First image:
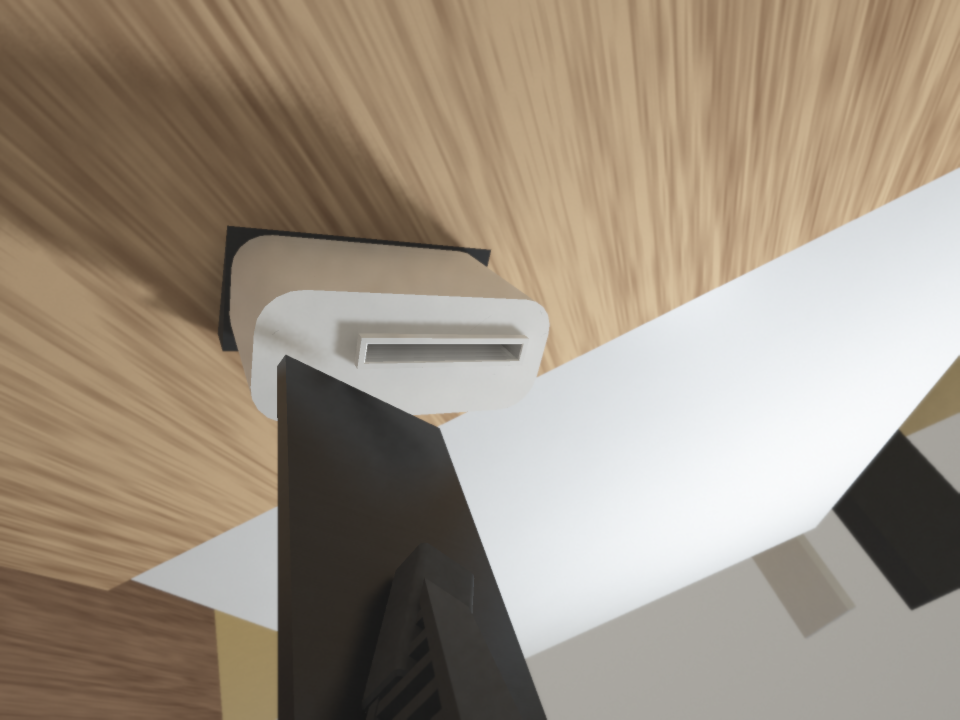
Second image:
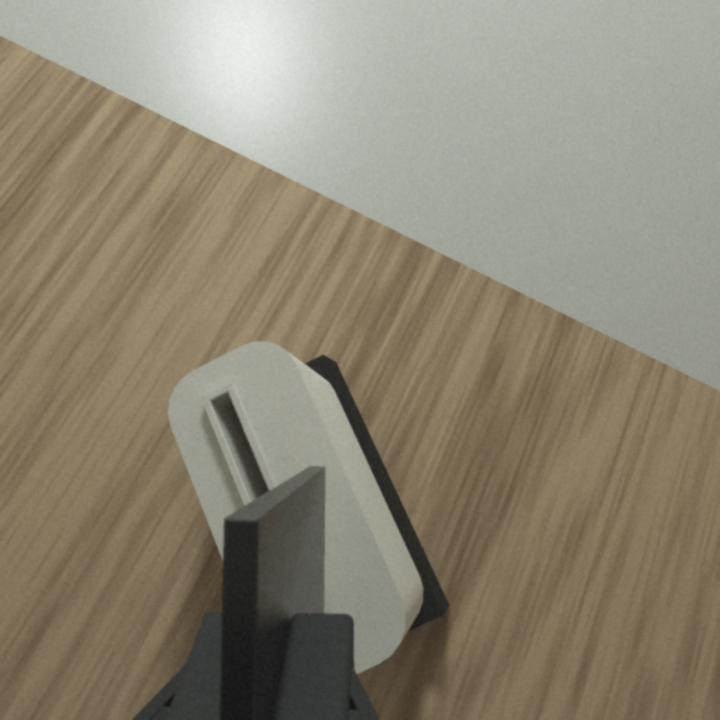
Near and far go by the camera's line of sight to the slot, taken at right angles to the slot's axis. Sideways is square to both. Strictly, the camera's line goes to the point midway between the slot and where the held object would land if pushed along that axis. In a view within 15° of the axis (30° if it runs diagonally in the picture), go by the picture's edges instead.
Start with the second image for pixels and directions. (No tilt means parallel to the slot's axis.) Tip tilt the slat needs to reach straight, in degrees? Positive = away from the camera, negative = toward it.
-8°

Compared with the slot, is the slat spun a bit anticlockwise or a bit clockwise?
clockwise

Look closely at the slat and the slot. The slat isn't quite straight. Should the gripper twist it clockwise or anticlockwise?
anticlockwise

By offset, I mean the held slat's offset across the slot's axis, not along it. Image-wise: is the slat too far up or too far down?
Too far down

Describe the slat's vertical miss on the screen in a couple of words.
Too far down

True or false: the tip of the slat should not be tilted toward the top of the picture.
True

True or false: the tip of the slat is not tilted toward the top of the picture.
False

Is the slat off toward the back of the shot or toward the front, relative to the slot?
Toward the front

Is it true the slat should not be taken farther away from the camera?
No
